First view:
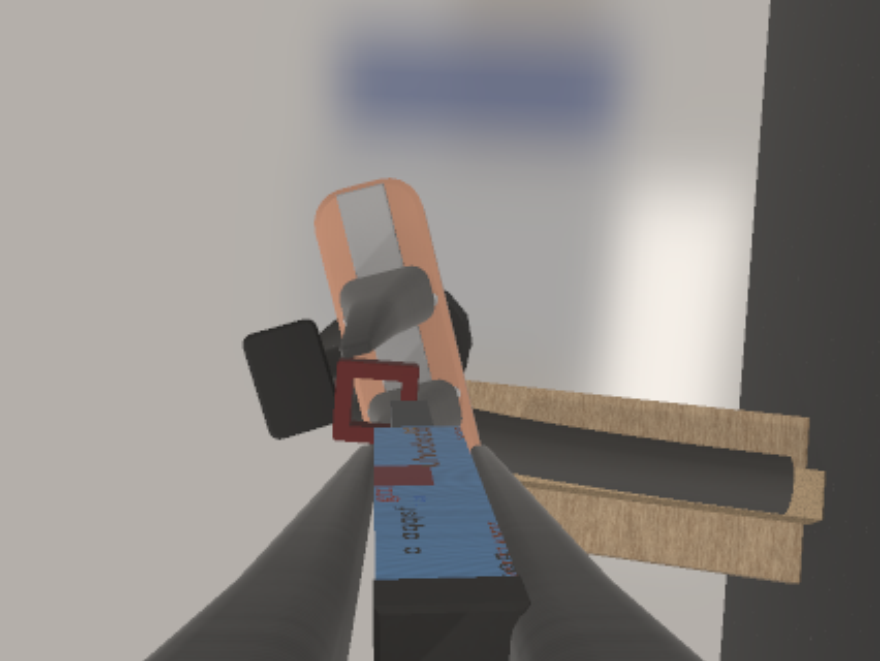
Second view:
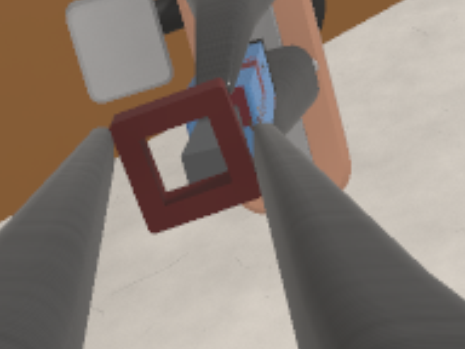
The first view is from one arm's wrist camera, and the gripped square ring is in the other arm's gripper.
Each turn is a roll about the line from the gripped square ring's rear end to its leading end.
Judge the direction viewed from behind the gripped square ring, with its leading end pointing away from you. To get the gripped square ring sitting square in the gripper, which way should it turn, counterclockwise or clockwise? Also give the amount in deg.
19° clockwise
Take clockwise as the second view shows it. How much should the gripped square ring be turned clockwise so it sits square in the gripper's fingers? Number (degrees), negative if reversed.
19
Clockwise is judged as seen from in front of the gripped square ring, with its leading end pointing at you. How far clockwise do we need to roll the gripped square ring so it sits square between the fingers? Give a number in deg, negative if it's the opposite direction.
-19
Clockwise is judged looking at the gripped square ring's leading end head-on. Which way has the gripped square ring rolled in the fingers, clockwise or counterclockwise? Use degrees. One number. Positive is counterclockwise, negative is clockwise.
-19
